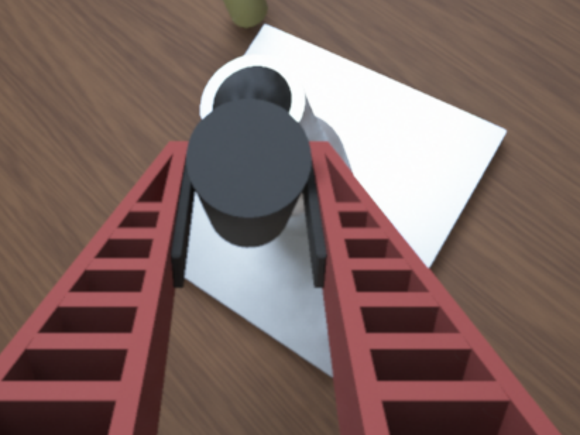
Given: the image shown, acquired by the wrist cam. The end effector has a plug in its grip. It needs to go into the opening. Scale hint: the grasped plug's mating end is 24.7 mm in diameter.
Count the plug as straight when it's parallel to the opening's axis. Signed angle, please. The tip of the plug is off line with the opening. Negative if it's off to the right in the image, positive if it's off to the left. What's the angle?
15°
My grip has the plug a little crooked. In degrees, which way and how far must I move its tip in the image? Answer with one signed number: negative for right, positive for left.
-15°
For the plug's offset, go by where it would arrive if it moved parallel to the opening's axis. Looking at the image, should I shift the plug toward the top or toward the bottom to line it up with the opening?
Shift it toward the top of the image.
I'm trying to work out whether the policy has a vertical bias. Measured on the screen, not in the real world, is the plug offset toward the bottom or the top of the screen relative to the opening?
Bottom
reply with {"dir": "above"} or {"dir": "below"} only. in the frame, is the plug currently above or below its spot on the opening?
{"dir": "below"}
